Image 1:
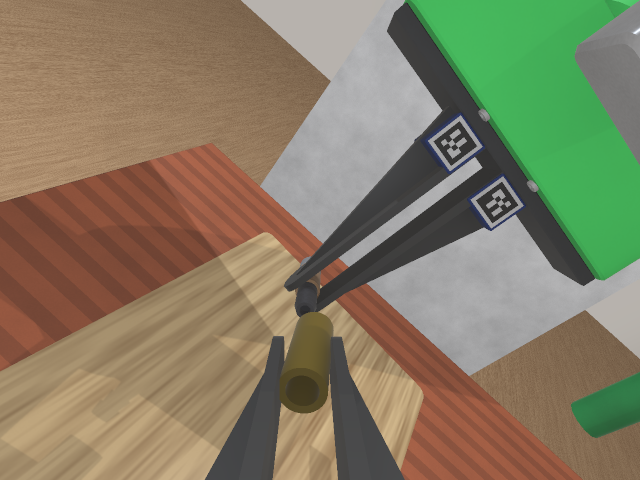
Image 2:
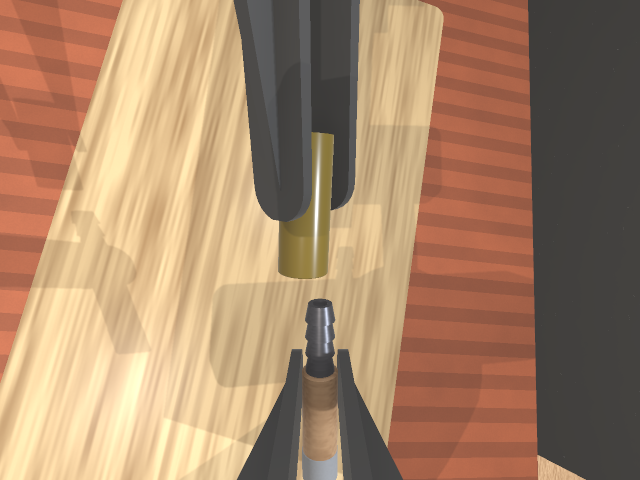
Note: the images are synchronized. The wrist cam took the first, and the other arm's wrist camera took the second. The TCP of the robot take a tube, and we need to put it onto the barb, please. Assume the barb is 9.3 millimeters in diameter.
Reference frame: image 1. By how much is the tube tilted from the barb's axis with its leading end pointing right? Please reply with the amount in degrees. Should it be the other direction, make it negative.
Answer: 4

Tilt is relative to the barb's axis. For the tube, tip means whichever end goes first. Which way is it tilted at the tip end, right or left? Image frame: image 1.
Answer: right

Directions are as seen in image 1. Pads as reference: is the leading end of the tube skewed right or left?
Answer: right

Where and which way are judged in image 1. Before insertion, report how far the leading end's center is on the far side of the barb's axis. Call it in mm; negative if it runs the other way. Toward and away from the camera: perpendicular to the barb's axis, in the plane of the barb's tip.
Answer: 2.7

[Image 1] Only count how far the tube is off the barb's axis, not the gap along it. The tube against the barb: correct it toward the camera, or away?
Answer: toward the camera
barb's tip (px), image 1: (305, 310)
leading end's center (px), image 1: (314, 329)
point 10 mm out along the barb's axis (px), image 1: (303, 321)
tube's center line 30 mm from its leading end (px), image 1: (305, 373)
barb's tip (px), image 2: (320, 303)
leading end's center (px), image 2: (302, 272)
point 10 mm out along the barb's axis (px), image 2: (320, 271)
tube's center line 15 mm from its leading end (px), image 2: (304, 221)
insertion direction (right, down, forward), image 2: [0.00, 0.97, 0.24]
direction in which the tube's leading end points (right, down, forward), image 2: [-0.04, 0.98, 0.19]
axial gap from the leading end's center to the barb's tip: 10.3 mm
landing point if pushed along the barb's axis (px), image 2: (303, 305)
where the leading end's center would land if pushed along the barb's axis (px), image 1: (315, 317)
